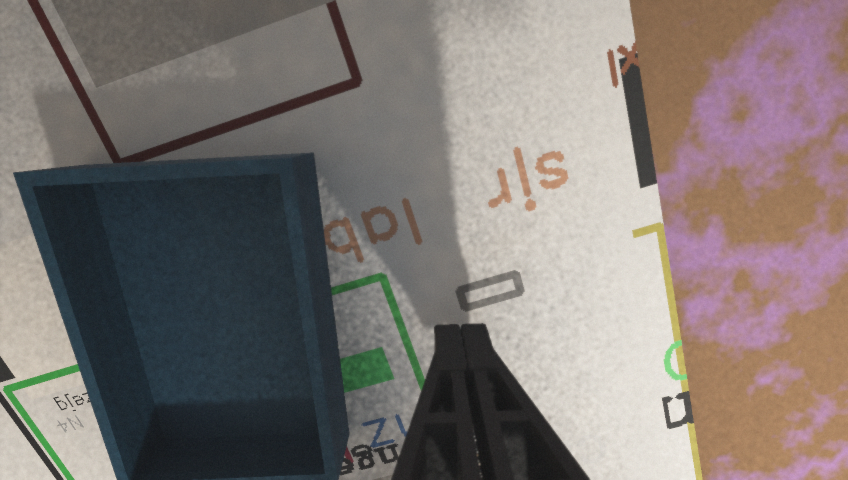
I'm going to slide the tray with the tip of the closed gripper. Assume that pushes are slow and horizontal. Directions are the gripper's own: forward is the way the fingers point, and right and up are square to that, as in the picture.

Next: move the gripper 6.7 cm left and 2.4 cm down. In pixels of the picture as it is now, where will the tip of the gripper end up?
[273, 416]

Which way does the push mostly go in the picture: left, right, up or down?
left

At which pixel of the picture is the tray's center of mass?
[219, 323]

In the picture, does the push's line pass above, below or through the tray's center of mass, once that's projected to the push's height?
Below it

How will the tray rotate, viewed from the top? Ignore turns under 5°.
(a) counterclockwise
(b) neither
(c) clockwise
c
